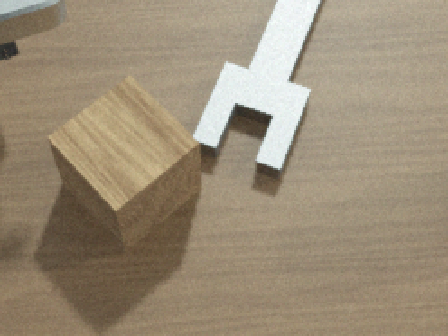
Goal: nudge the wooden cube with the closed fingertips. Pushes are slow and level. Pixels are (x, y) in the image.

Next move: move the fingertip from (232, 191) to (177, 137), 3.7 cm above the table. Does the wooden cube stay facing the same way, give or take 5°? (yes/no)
no
